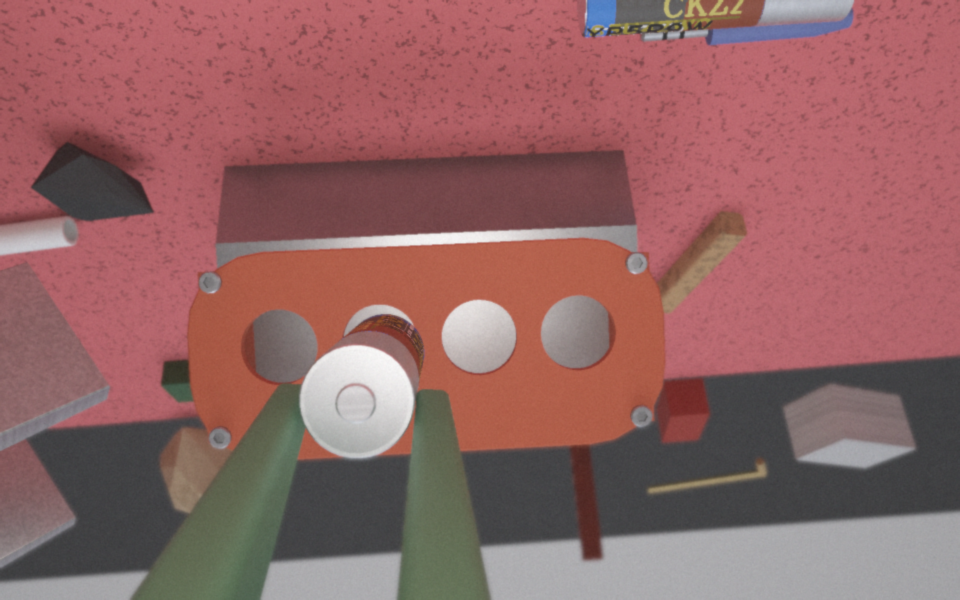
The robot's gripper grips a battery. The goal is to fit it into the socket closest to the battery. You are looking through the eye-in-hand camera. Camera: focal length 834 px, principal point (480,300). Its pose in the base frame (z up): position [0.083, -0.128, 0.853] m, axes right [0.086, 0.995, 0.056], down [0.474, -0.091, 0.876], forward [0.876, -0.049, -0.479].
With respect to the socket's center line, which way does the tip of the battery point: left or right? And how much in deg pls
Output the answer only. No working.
0°
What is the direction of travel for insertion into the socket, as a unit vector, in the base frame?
[0.84, -0.08, -0.53]
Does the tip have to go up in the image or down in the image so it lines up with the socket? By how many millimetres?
0 mm
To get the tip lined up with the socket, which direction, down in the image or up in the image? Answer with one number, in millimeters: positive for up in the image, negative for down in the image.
0
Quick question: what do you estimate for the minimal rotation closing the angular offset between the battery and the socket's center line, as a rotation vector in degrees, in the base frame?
[0, 0, 0]
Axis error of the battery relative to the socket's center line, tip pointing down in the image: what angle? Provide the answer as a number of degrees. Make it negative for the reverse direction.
0
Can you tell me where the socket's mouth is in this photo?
(379,342)
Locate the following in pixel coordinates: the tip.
(385,352)
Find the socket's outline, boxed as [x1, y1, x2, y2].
[341, 304, 417, 380]
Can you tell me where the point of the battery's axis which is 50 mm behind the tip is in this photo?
(356,402)
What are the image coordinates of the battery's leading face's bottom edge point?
(385,391)
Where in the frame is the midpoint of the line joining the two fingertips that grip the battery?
(364,397)
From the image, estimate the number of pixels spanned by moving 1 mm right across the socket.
5.1
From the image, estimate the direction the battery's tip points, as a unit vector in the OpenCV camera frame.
[-0.04, -0.06, 1.00]
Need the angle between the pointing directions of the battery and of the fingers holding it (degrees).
22°
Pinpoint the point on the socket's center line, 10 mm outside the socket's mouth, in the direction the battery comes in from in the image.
(375,348)
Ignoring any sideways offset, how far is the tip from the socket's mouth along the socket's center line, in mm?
Can't tell exactly when looking along the axis: about 8 to 26 mm. A side view would help.
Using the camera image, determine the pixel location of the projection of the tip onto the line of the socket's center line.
(373,350)
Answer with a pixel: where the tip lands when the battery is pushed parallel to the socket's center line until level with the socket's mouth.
(390,344)
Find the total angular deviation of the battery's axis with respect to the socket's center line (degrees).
0°
